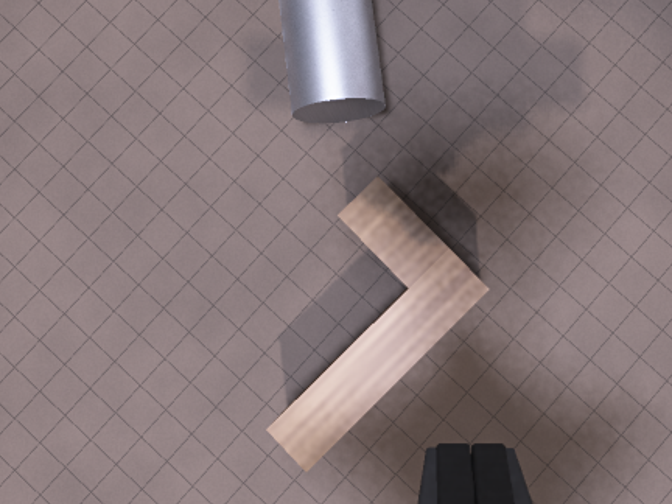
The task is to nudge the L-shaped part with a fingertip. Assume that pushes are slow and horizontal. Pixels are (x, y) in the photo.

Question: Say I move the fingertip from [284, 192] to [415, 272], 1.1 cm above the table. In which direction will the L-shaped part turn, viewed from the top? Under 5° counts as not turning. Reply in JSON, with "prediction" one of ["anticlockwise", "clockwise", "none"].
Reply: {"prediction": "clockwise"}
